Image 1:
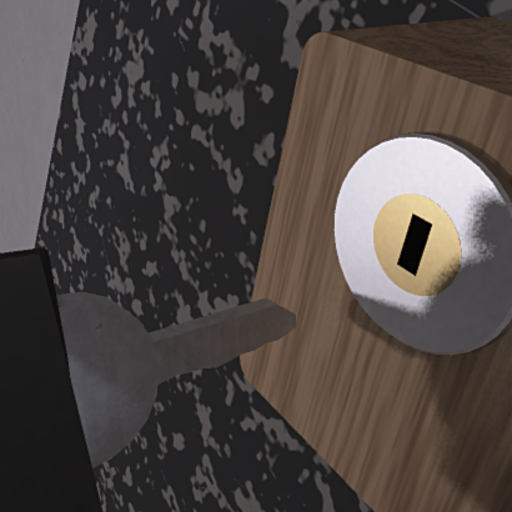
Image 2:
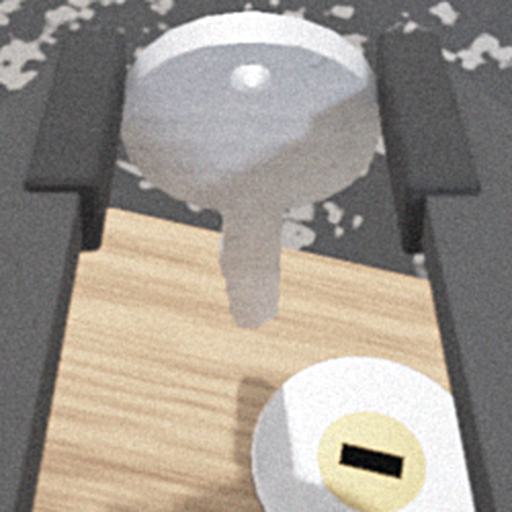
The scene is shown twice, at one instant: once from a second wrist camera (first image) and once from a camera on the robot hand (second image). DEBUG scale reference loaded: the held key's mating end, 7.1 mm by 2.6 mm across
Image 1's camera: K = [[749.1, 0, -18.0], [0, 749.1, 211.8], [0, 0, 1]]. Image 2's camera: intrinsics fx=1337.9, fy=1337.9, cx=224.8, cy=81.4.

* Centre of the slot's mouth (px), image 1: (414, 244)
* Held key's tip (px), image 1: (289, 317)
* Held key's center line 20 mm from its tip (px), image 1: (170, 354)
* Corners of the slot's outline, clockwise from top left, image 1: (413, 212), (433, 224), (416, 276), (397, 264)
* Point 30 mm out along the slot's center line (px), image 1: (209, 285)
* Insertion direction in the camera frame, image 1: [0.95, -0.14, 0.28]
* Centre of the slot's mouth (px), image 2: (371, 460)
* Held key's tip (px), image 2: (248, 318)
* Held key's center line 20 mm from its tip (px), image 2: (249, 215)
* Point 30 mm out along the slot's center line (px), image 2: (422, 320)
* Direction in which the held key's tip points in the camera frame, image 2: [0.00, 0.69, 0.72]
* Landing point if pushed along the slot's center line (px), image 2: (243, 344)
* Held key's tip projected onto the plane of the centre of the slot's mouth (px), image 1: (322, 310)

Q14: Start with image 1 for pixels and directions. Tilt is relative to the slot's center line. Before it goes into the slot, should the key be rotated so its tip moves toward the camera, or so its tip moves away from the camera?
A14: It should be rotated so its tip moves away from the camera.

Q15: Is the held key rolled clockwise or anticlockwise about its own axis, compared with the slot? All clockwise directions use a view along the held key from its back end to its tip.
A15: Anticlockwise

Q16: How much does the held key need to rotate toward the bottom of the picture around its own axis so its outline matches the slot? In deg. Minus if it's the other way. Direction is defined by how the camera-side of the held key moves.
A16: 11

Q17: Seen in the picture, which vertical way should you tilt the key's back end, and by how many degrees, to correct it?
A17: Up, 4°

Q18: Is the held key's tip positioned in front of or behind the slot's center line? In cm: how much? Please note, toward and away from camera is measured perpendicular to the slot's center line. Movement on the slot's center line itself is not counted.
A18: Behind, 2.0 cm

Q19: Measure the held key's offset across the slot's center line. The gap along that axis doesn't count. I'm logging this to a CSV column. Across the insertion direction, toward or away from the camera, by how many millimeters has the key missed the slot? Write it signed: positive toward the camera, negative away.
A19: -20
